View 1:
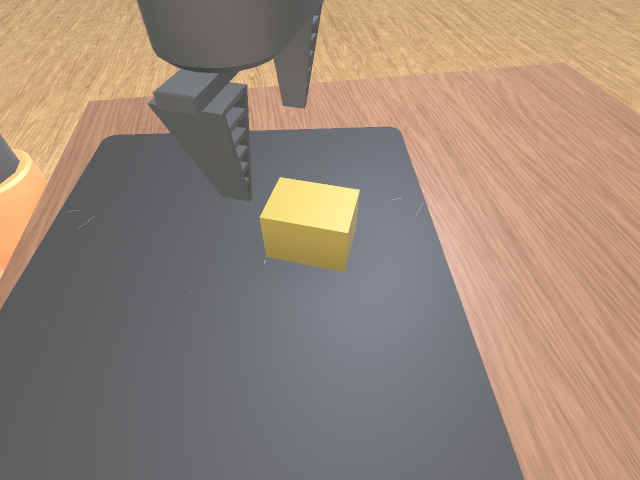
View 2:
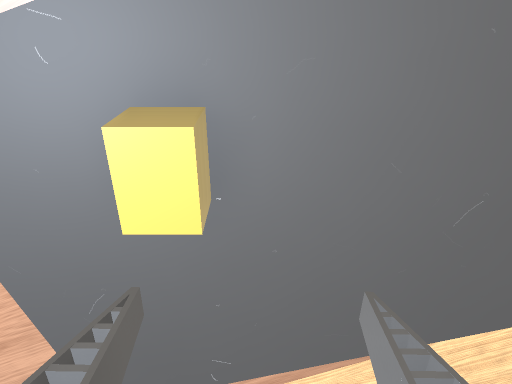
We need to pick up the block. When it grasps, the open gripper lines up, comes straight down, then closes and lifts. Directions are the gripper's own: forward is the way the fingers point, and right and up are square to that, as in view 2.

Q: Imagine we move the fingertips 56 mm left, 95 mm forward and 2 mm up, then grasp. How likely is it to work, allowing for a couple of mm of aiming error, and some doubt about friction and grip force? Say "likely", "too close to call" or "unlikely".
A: too close to call

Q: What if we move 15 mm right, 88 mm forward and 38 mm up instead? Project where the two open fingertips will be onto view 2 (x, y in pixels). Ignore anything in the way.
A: (210, 128) and (357, 131)

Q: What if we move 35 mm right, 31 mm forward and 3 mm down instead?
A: (242, 258) and (421, 261)

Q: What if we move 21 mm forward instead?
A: (156, 264) and (348, 268)

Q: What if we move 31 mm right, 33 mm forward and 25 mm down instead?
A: (236, 292) and (401, 295)

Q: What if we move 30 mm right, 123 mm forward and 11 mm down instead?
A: (241, 183) and (355, 185)

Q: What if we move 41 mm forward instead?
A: (168, 236) and (338, 240)

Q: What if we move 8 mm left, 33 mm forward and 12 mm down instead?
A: (149, 268) and (320, 272)
